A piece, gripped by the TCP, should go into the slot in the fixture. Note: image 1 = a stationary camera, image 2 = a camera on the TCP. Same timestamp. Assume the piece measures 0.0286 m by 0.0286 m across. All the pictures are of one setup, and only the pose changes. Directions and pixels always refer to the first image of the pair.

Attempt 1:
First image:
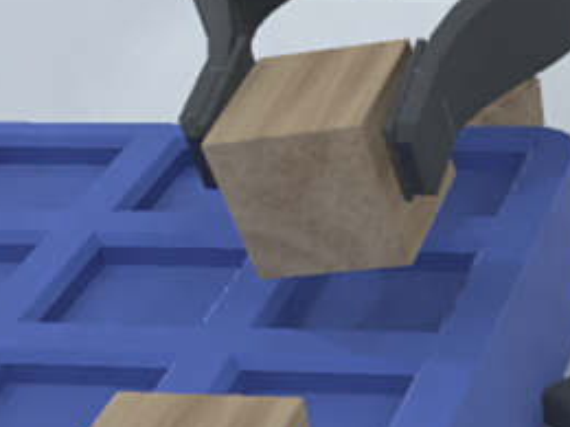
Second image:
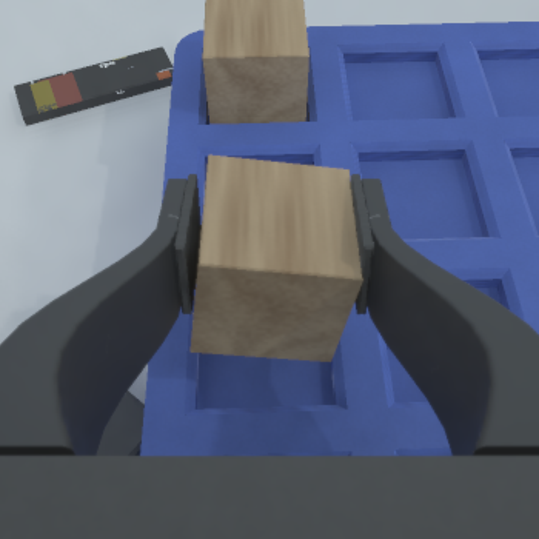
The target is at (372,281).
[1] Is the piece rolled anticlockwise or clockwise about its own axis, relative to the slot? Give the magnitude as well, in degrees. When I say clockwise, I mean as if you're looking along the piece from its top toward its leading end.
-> 2° clockwise
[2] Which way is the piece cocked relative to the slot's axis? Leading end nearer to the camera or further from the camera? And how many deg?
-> 3° further
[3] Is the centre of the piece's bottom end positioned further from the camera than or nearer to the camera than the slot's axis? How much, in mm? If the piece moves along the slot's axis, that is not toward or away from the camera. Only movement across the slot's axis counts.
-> 3 mm nearer
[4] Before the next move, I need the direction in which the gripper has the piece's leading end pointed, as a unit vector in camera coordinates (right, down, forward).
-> [0.23, 0.77, 0.60]

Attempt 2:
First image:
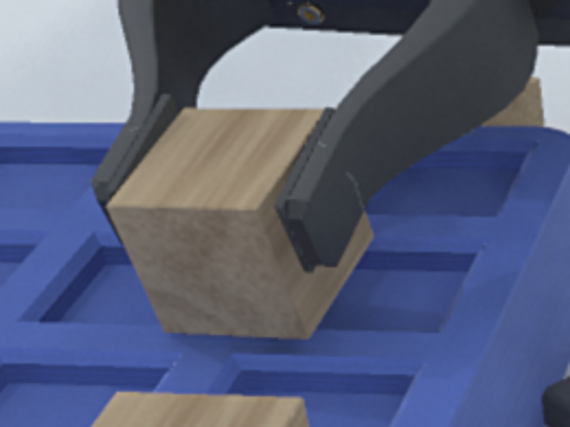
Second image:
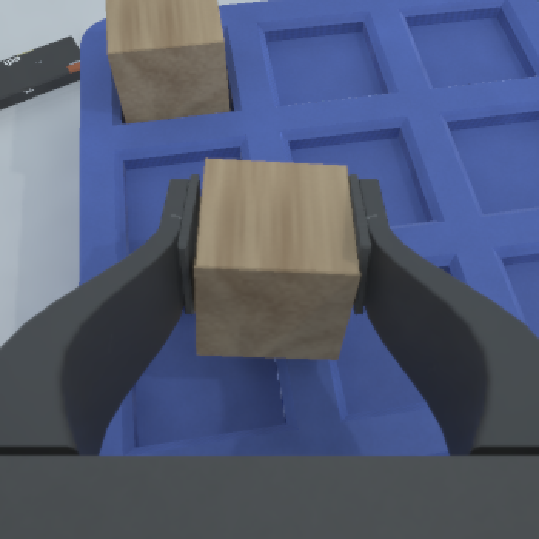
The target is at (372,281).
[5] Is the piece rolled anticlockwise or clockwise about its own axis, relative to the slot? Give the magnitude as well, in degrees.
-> 9° clockwise
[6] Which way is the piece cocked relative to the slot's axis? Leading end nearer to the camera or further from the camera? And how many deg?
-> 7° further
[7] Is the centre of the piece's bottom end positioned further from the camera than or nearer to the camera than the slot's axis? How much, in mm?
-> 3 mm nearer
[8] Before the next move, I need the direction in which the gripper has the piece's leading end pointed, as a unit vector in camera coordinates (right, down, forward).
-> [0.19, 0.73, 0.65]

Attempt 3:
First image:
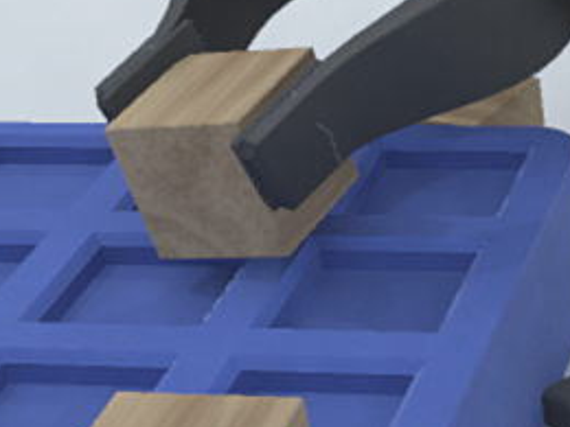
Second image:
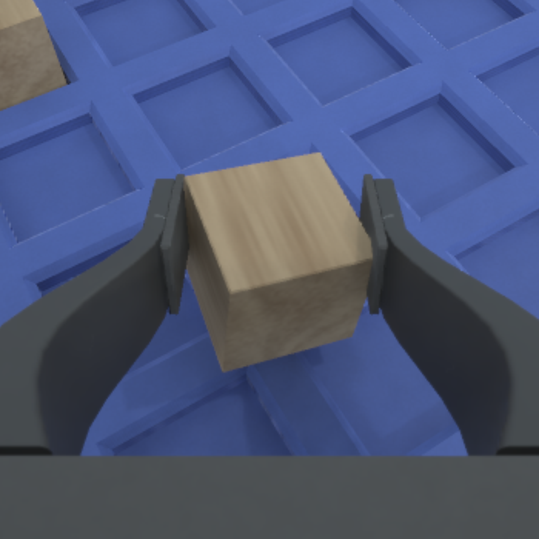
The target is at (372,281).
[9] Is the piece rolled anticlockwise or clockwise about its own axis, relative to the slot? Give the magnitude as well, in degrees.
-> 11° clockwise
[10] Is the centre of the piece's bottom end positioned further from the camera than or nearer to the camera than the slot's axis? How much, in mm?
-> 26 mm further
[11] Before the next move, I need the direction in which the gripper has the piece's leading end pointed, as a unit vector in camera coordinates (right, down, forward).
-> [0.23, 0.80, 0.56]

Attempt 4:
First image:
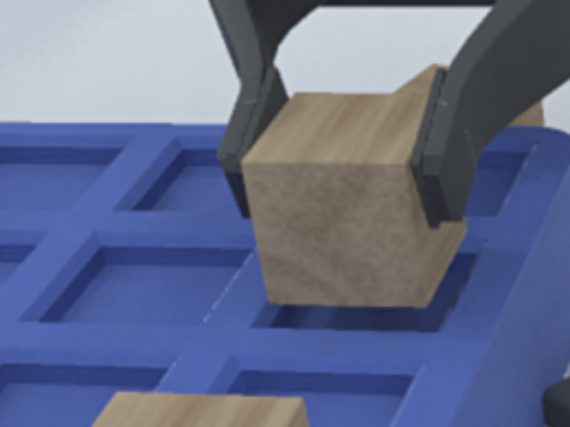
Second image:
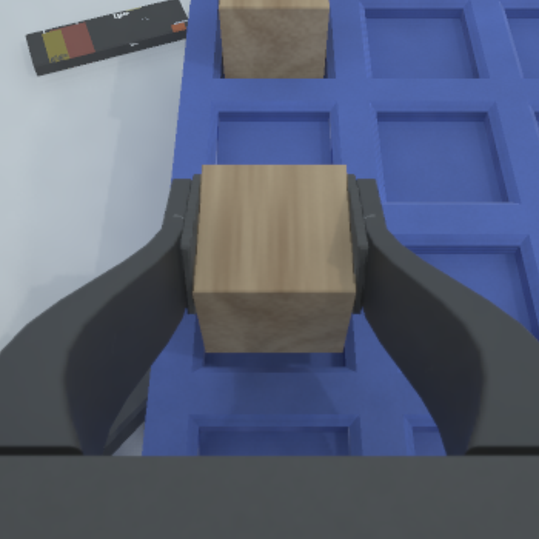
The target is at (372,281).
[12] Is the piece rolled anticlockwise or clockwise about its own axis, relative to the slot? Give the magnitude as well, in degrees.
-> 0°
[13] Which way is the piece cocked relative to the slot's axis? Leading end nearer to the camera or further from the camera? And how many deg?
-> 0°
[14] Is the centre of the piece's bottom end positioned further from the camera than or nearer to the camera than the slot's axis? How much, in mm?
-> 0 mm
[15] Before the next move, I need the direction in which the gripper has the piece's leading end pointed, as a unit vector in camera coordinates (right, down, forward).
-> [0.07, 0.84, 0.54]

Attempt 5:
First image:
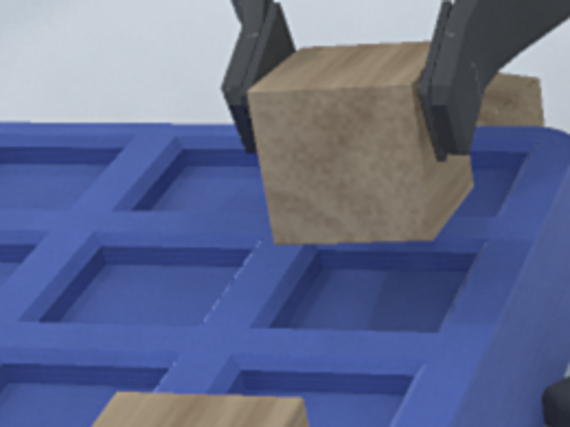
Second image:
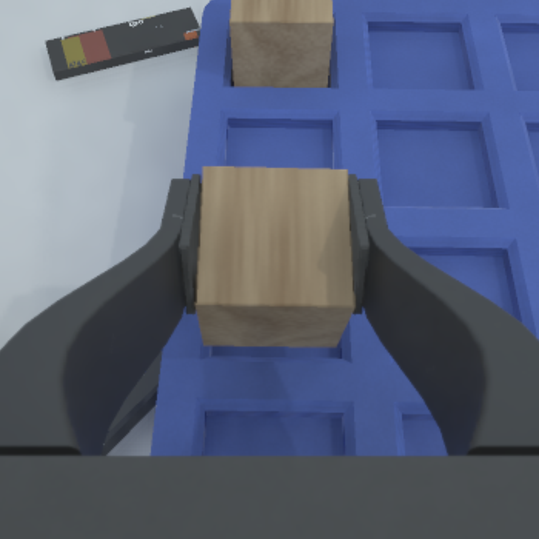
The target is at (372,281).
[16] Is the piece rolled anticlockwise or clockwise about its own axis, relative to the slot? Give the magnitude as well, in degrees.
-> 1° anticlockwise
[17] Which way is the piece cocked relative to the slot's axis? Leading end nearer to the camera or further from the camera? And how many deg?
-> 8° nearer
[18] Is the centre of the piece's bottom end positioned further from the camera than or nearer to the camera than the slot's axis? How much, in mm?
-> 3 mm further
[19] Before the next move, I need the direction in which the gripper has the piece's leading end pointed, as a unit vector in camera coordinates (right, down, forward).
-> [0.09, 0.90, 0.42]

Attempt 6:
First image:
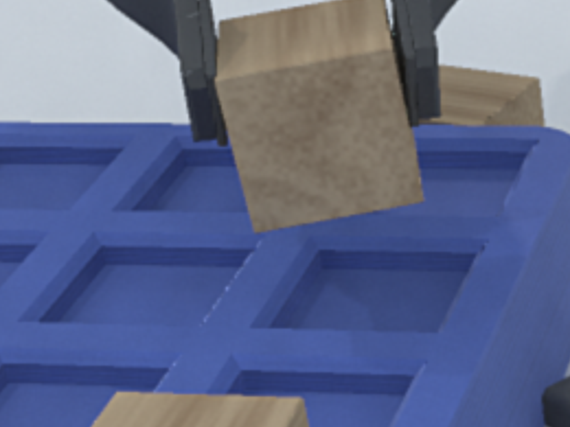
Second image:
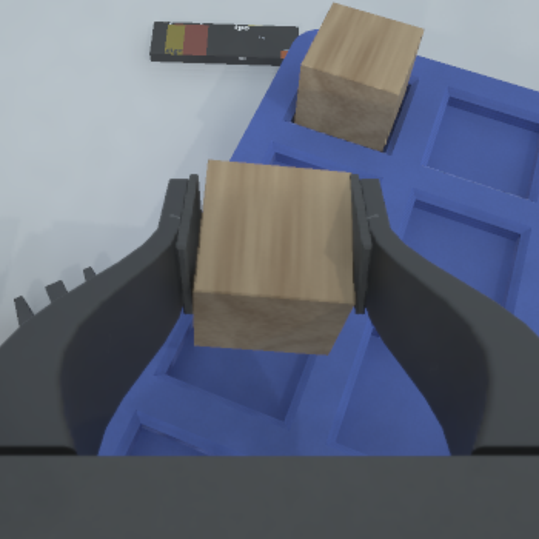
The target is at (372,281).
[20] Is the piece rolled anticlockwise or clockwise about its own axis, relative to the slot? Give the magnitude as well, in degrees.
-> 19° anticlockwise
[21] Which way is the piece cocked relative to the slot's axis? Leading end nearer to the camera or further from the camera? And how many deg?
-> 2° nearer
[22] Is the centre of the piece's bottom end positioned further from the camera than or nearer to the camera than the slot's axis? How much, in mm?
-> 3 mm nearer
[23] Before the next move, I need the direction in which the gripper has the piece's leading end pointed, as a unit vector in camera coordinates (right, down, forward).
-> [0.13, 0.84, 0.53]
